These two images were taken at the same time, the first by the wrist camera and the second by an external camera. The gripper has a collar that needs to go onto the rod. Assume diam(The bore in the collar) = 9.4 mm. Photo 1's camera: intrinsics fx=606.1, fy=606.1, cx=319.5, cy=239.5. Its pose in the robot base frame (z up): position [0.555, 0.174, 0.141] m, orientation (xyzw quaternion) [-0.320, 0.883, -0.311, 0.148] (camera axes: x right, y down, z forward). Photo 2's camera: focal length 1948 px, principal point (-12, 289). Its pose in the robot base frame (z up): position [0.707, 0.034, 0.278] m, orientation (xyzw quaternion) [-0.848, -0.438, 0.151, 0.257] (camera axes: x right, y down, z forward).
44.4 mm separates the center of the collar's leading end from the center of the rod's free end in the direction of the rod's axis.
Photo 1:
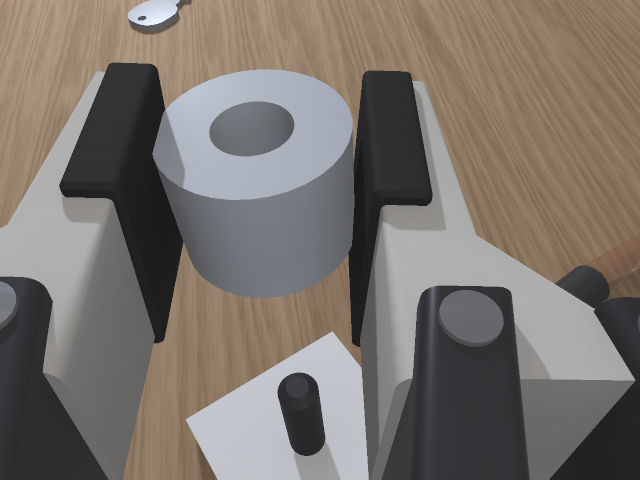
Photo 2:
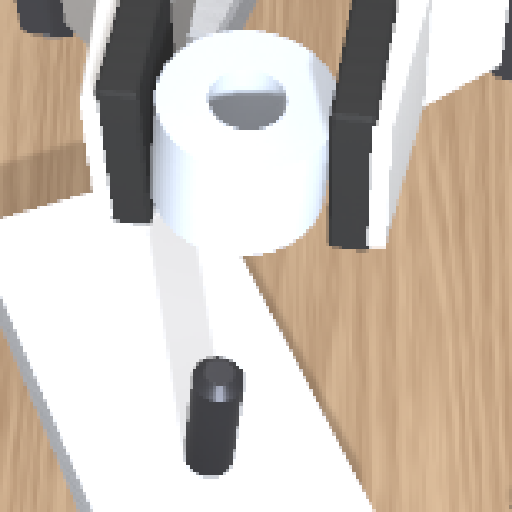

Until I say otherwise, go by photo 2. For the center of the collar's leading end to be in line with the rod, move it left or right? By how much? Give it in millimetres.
1 mm right
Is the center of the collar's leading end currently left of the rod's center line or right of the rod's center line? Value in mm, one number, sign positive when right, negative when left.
-1
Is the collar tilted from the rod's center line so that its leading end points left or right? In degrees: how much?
0°
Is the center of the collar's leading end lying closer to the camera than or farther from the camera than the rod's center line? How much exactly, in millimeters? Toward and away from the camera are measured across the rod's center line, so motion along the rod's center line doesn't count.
0 mm
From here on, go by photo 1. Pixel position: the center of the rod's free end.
(297, 387)
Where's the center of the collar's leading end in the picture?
(271, 230)
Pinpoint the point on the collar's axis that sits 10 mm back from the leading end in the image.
(260, 174)
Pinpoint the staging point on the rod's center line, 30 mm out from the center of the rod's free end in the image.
(278, 294)
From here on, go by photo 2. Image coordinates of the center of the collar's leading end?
(237, 186)
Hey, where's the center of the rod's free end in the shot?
(219, 372)
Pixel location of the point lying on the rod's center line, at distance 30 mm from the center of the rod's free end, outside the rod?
(233, 252)
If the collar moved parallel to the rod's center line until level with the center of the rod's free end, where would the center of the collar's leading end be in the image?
(214, 372)
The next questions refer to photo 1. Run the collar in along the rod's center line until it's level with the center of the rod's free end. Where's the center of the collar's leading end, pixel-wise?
(300, 385)
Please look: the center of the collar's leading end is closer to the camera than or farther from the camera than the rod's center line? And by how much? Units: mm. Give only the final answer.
0 mm
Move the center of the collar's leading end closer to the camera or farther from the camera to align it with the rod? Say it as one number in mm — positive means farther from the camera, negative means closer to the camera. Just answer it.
0
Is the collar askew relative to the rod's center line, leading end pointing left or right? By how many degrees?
0°
